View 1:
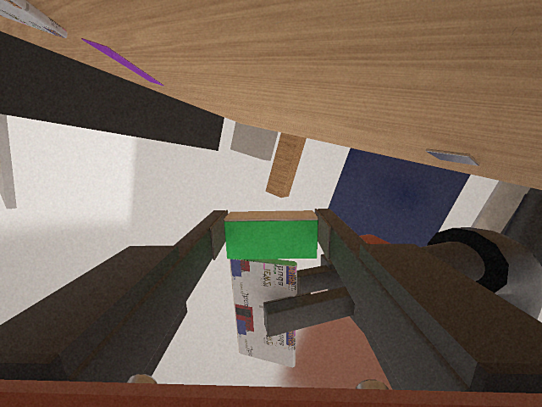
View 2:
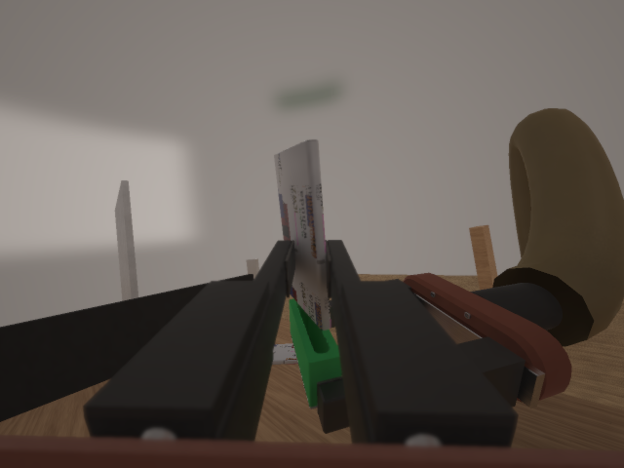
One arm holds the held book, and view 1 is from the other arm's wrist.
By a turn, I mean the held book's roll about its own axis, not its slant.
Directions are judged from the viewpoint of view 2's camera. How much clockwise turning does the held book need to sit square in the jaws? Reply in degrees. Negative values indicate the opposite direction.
28
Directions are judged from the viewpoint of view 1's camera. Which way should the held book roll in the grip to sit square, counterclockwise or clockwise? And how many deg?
counterclockwise, 28 degrees
